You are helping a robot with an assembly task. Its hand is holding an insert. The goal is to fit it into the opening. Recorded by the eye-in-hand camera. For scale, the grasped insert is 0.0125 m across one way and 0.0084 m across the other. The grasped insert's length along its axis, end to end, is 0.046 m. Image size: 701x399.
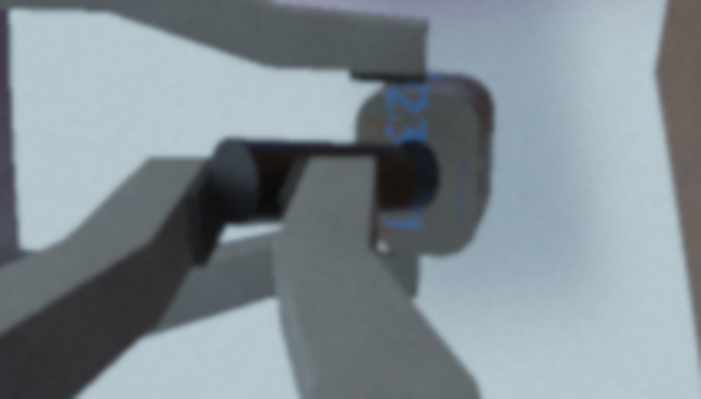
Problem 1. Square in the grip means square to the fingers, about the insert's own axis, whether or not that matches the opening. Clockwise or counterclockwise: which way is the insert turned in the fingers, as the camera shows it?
counterclockwise

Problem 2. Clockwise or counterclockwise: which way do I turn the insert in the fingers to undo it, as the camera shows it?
clockwise

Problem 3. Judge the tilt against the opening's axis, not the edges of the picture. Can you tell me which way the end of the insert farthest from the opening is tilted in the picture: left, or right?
Left

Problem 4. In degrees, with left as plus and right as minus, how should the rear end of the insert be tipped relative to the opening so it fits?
-17°

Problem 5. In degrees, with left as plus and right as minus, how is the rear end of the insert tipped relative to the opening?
+17°

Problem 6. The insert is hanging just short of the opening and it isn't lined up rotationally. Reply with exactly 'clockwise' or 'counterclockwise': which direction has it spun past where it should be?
counterclockwise

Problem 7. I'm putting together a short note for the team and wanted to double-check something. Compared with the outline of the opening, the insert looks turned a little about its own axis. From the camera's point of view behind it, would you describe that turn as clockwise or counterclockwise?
Counterclockwise

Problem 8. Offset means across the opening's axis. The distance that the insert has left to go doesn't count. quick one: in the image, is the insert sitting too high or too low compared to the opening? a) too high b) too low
a

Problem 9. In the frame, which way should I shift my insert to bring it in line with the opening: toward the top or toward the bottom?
bottom

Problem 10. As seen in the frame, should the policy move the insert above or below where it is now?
Below

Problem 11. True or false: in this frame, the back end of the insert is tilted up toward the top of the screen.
True
